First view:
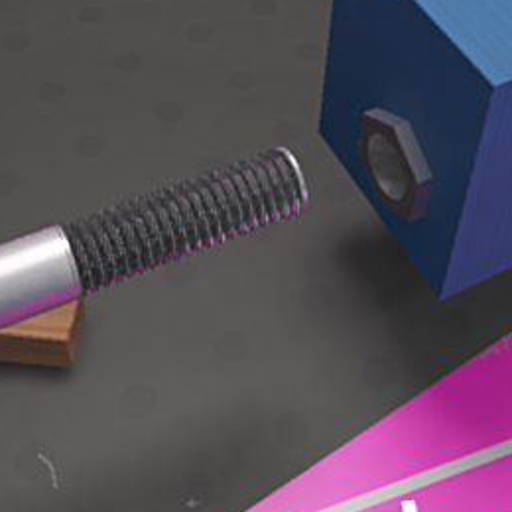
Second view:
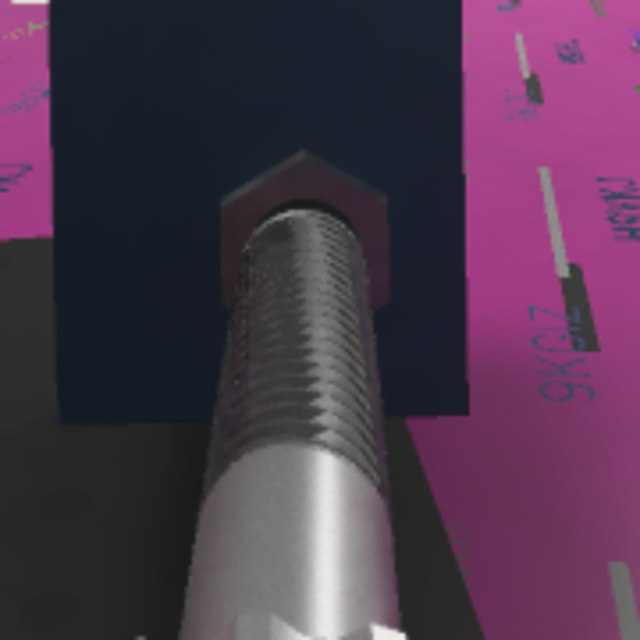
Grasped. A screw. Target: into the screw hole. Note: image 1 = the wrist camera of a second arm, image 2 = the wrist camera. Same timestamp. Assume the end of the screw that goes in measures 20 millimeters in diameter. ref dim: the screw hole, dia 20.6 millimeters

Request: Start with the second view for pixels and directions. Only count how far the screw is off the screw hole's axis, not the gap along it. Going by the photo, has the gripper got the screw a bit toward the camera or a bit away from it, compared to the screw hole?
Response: A bit toward the camera, 11.0 mm.
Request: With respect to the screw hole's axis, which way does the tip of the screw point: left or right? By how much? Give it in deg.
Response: right, 1°
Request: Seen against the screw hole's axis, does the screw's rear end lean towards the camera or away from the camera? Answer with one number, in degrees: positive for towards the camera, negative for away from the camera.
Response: 0
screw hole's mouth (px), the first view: x=386, y=166
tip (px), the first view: x=292, y=179
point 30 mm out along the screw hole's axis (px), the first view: x=297, y=201
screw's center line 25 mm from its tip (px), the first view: x=209, y=209
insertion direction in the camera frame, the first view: [0.86, -0.26, 0.43]
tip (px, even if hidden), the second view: x=303, y=270
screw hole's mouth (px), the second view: x=304, y=255
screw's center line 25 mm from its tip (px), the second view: x=300, y=349
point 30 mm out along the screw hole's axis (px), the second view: x=304, y=333
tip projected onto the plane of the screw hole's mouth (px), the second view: x=303, y=194
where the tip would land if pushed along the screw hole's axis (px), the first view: x=390, y=141
